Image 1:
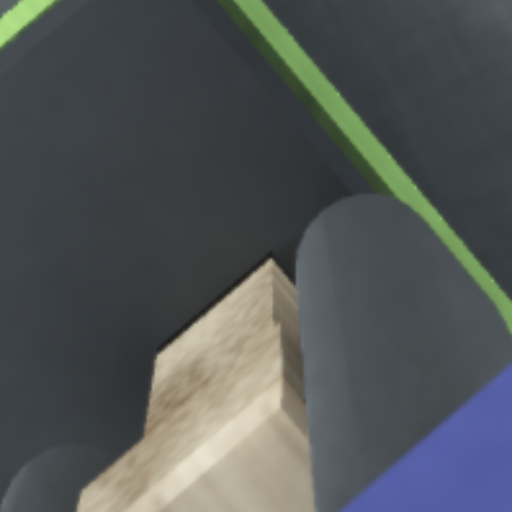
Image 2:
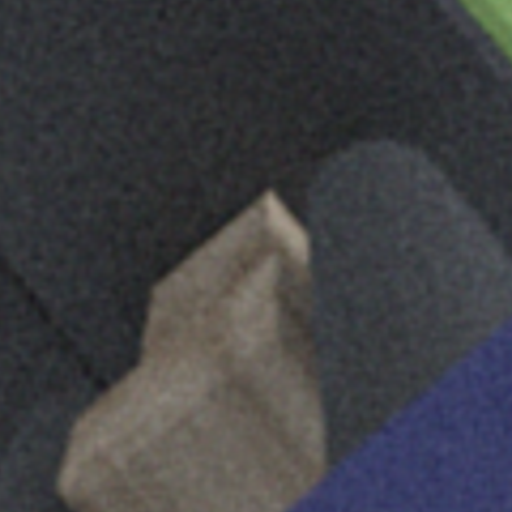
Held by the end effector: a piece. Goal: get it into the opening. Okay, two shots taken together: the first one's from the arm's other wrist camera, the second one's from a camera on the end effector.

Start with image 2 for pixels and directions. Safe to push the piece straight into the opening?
Yes. It's lined up and straight, so push it straight in.
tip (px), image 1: (261, 365)
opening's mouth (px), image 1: (261, 358)
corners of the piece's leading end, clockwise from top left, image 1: (156, 356), (271, 258), (366, 374), (252, 472)
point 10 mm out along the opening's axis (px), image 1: (262, 400)
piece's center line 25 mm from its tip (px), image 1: (263, 486)
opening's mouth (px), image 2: (260, 290)
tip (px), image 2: (259, 297)
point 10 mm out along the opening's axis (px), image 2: (259, 331)
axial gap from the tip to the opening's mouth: 2 mm
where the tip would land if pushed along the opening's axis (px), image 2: (259, 291)
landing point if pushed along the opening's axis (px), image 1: (261, 358)
